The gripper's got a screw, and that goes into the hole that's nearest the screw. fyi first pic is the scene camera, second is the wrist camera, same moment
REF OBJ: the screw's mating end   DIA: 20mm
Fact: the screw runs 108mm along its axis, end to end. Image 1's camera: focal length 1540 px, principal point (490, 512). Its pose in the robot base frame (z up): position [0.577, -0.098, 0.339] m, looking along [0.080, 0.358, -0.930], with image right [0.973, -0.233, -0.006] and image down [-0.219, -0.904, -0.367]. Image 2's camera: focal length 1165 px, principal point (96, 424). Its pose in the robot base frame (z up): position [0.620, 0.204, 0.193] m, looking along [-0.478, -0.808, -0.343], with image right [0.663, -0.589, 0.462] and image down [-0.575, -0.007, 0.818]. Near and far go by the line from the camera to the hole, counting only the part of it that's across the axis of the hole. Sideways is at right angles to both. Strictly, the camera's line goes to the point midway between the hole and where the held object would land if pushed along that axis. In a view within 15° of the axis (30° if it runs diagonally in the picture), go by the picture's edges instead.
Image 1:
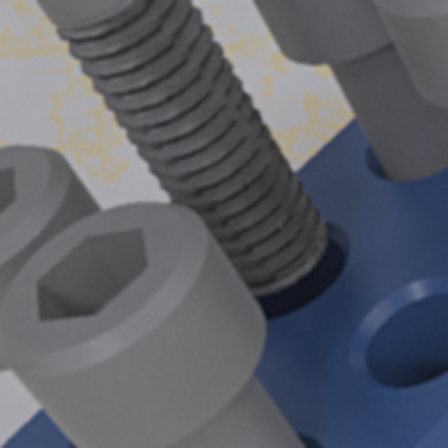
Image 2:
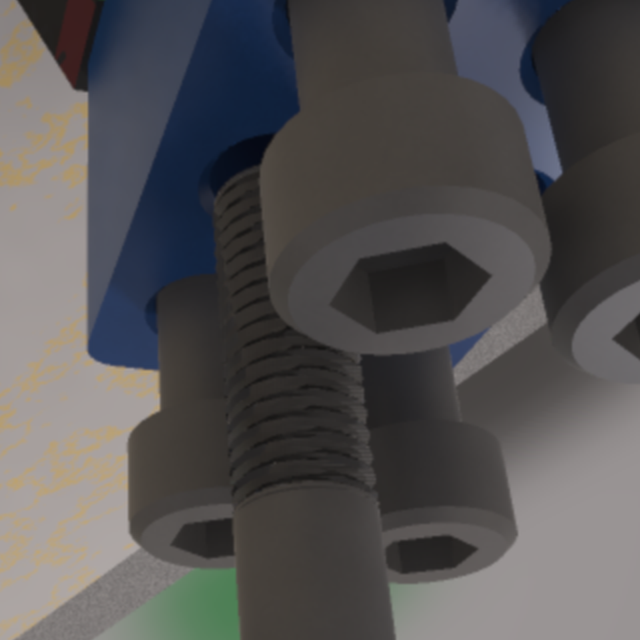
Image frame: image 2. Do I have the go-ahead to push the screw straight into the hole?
Yes. It's lined up and straight, so slide it straight in.
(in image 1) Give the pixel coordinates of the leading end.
(277, 256)
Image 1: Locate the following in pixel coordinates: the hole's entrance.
(286, 270)
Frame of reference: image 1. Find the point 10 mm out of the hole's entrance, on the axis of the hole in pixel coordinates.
(258, 226)
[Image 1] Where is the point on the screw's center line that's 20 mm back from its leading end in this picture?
(219, 165)
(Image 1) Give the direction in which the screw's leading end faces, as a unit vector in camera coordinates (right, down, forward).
[0.36, 0.61, 0.71]
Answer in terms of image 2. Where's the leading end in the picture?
(275, 201)
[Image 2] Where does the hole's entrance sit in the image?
(274, 185)
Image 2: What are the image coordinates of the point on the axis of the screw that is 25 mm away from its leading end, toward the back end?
(288, 335)
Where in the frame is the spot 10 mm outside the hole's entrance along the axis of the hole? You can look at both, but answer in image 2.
(278, 236)
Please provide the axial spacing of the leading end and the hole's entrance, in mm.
3.1
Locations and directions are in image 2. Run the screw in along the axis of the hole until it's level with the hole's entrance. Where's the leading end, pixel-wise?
(274, 185)
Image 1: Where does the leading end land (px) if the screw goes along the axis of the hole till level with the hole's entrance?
(286, 270)
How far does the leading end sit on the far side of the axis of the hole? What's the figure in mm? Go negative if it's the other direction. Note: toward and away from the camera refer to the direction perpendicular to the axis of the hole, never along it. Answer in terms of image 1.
0.0
